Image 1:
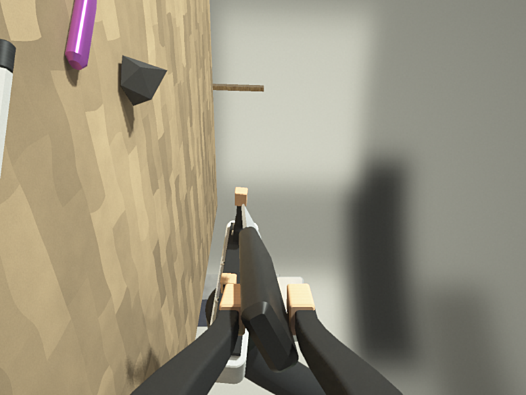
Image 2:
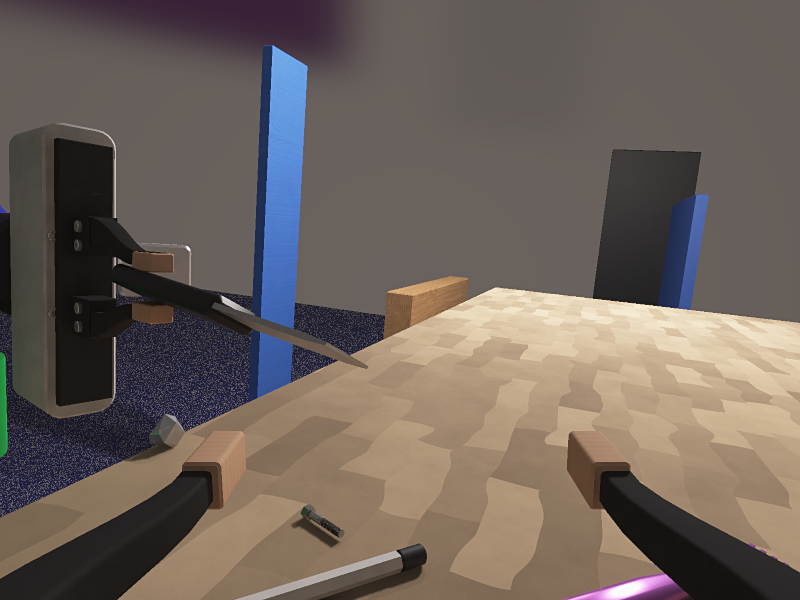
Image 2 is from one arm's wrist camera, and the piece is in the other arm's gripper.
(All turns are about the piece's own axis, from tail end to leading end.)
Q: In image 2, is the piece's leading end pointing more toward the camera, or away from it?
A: toward

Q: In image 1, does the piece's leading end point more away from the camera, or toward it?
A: away

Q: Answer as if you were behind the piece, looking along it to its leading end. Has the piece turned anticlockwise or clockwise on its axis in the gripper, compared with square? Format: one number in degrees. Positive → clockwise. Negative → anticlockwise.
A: -27
